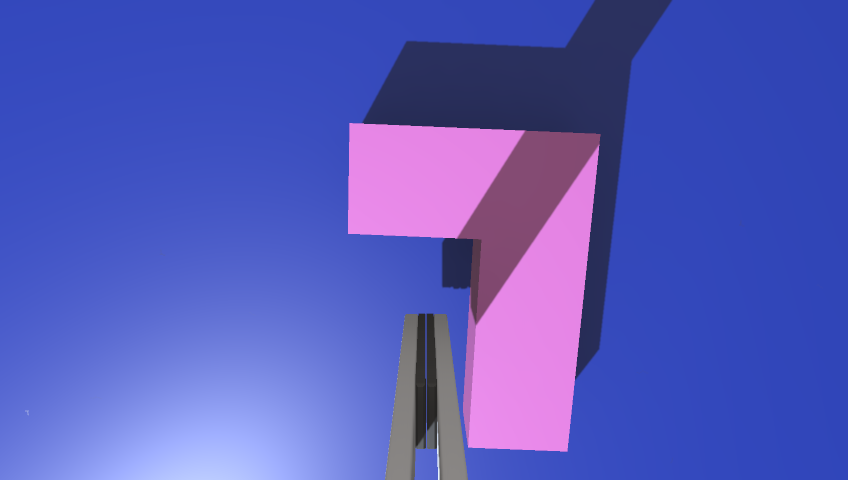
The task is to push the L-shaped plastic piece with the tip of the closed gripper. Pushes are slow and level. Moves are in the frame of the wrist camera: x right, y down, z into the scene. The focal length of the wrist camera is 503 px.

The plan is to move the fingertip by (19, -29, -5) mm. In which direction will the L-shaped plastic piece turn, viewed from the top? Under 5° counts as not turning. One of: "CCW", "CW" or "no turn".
no turn

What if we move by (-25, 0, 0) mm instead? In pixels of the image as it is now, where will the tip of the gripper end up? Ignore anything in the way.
(333, 337)
